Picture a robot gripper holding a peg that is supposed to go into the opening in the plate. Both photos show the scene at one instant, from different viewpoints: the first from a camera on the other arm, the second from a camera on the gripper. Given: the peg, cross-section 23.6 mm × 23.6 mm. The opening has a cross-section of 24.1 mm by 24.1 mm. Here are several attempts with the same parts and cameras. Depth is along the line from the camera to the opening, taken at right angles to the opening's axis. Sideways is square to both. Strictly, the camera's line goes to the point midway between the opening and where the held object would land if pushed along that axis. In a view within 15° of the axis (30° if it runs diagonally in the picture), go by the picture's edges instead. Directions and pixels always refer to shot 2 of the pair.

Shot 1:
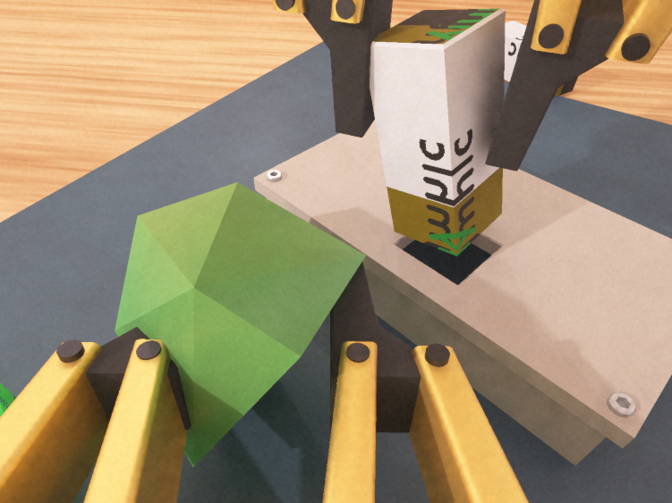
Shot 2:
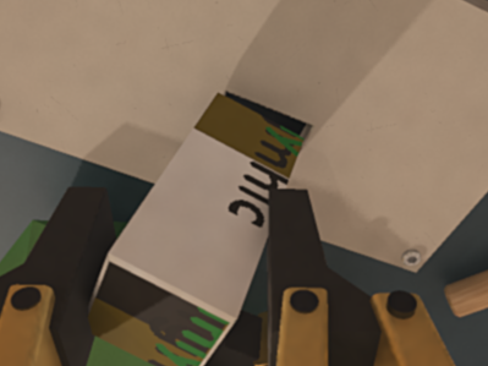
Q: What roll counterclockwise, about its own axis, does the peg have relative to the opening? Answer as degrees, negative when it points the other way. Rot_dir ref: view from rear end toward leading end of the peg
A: 0
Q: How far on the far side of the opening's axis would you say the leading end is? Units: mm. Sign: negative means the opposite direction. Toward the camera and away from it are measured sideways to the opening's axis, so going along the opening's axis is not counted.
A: -2.8
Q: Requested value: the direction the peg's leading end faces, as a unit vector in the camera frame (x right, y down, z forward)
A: [0.27, -0.59, 0.76]

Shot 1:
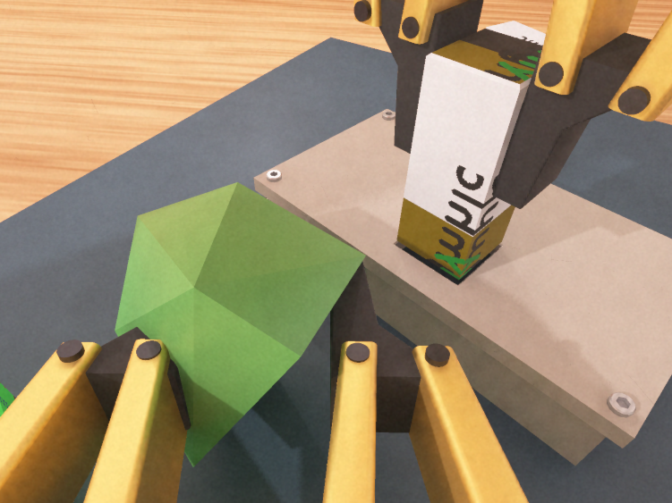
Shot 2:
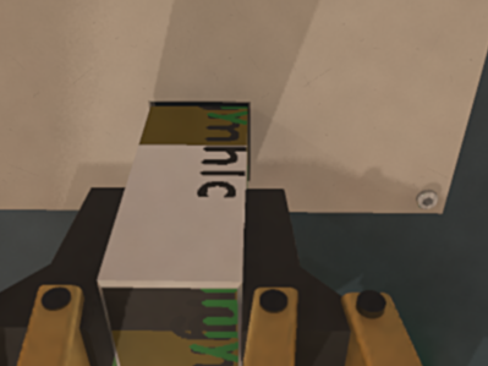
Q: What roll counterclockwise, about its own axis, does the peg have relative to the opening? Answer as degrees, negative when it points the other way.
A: 0
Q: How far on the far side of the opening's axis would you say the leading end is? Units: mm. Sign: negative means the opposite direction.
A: 0.0
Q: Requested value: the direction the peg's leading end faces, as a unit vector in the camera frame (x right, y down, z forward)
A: [0.01, -0.62, 0.79]

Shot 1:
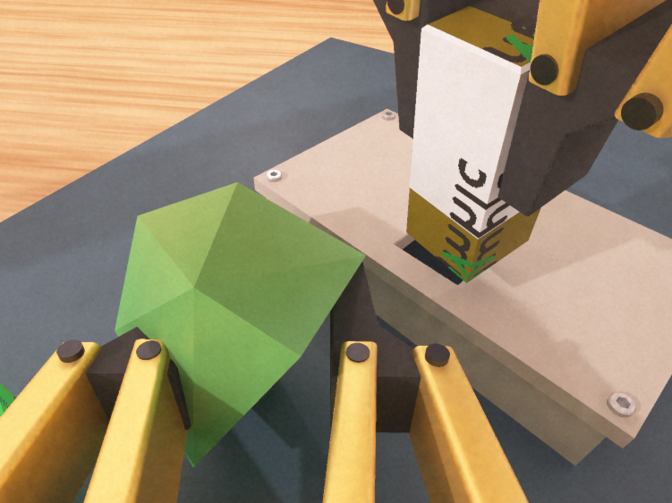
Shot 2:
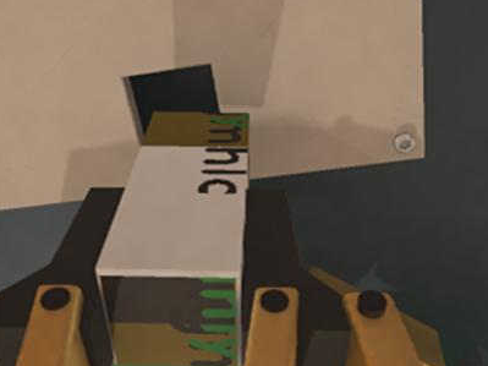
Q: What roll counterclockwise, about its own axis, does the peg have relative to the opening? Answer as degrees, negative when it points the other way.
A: -9
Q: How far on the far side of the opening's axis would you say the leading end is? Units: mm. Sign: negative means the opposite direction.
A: 2.0
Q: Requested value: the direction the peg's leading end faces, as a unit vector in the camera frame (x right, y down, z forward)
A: [0.03, -0.57, 0.82]

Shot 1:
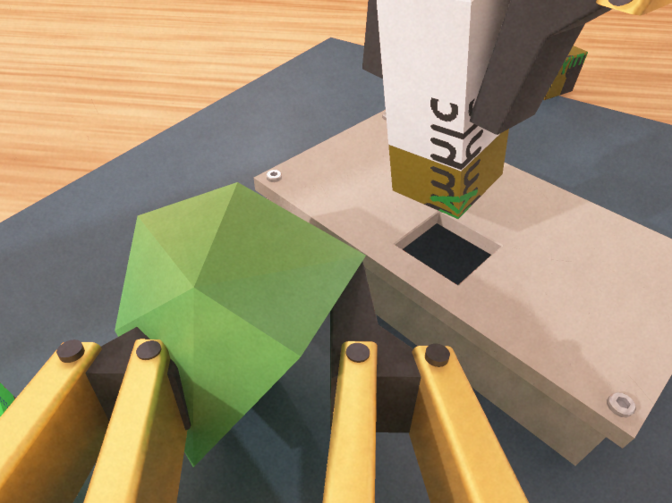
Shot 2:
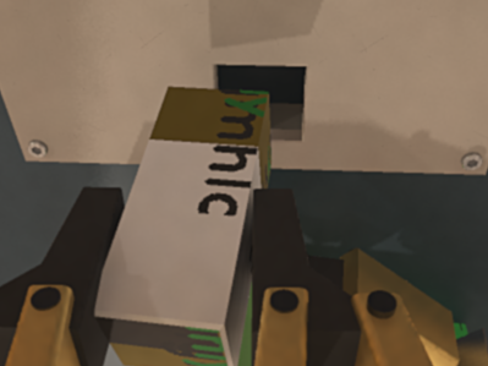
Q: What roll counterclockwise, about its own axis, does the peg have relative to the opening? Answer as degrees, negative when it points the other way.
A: 2
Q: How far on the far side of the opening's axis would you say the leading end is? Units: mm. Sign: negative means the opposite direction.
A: -4.3
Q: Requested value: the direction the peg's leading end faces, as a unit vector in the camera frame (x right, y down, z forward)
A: [0.15, -0.78, 0.60]
